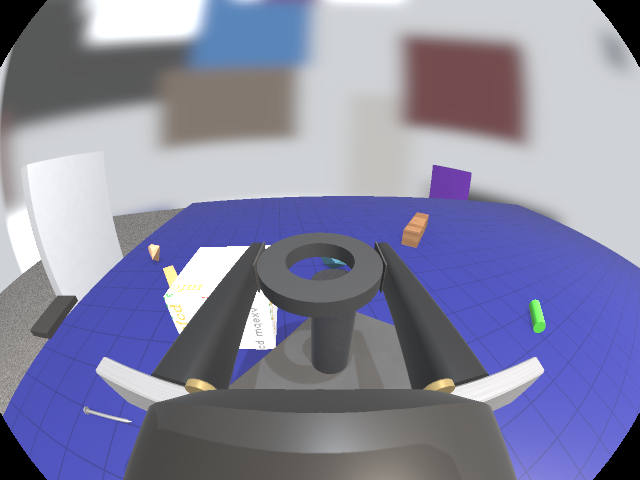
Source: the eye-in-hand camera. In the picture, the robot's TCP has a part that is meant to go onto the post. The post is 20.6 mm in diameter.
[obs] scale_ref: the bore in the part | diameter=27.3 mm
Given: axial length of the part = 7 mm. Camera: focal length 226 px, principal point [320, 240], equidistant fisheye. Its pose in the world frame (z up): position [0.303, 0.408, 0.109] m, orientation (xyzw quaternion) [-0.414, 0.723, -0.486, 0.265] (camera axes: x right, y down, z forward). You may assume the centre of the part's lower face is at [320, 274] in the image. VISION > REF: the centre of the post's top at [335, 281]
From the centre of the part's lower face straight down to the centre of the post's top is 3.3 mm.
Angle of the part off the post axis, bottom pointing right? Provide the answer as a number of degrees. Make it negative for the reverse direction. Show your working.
Bottom at [320, 274]
10 mm back along its center line: [320, 253]
If it were straight, that would be at [320, 252]
The difference has a component of 0.4 px left
At about 2.59 px/mm, that's 0.4 / 2.59 = 0.2 mm
Its upper end leans asin(0.2 / 10) = 1° that way, so its bottom points right
Answer: +1
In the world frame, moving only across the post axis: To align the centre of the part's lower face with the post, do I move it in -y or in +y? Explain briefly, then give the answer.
Move right ≈ 6.5 mm, along [-0.56, -0.83, 0.00]
Move away from the camera ≈ 0.4 mm, along [0.83, -0.56, 0.00]
y: 6.5 × -0.83 + 0.4 × -0.56 = -5.6 mm
Answer: -y
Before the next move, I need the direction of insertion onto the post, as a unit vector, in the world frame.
[0.00, 0.00, -1.00]
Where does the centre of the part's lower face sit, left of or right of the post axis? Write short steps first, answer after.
Bottom at [320, 274], post at [335, 281]
Gap along the axis ≈ 3.3 mm
Pushed straight on, it lands at [319, 280]
Its miss has a component of 15.8 px left
Scale that way ≈ 2.41 px/mm
Offset = 15.8 / 2.41 = 6.6 mm
Answer: Left
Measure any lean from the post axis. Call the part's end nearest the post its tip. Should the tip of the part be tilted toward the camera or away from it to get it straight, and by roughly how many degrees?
Toward the camera, 4°
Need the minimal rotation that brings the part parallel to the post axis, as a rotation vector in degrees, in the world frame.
[3, 3, 0]
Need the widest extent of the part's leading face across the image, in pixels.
121 px
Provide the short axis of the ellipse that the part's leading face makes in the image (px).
72 px
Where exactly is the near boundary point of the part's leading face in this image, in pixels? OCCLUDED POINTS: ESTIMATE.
[315, 318]
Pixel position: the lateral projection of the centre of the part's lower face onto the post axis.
[336, 274]
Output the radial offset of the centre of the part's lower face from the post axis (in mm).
6.5 mm
